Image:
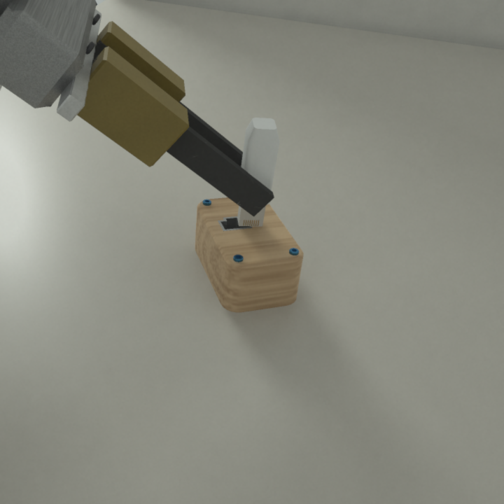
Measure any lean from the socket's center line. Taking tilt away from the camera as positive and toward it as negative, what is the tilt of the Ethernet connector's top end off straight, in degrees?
-6°
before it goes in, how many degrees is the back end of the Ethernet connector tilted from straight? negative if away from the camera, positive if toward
+6°
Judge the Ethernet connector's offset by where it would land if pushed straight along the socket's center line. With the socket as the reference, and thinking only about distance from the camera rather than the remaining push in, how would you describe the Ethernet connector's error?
Further from the camera than the target
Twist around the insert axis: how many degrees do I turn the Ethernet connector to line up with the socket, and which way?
12°, counterclockwise
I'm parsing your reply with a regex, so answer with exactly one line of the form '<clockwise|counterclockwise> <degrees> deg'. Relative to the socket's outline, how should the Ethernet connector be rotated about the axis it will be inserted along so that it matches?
counterclockwise 12 deg
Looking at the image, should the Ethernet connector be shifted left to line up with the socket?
Yes
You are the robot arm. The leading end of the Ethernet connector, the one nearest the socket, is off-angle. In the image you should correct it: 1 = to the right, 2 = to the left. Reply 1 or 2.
1
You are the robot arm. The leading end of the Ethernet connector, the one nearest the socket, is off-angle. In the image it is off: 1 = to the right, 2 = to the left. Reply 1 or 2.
2
